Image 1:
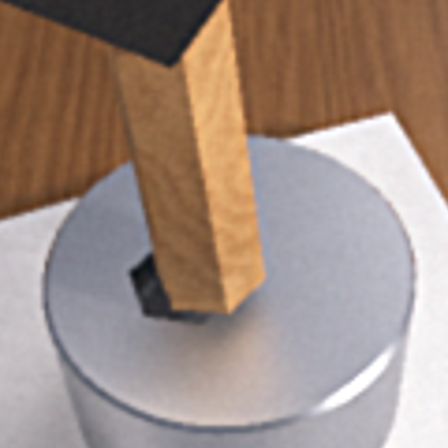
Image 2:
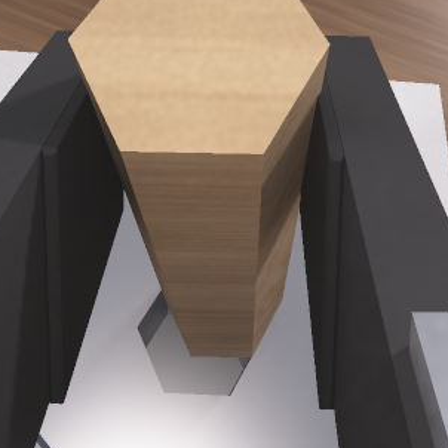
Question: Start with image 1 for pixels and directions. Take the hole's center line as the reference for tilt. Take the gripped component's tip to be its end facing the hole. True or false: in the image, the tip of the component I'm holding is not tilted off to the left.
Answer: True
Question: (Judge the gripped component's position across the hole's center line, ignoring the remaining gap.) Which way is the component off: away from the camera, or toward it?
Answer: toward
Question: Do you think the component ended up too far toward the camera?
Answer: Yes
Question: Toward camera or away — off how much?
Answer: 2.6 mm toward the camera.
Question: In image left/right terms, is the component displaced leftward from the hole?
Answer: No
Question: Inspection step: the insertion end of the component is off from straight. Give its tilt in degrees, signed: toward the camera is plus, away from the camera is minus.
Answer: 6°
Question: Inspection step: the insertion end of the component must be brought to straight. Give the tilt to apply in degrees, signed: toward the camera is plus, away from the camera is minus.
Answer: -6°
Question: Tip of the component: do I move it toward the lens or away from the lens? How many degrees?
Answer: Away from the lens, 6°
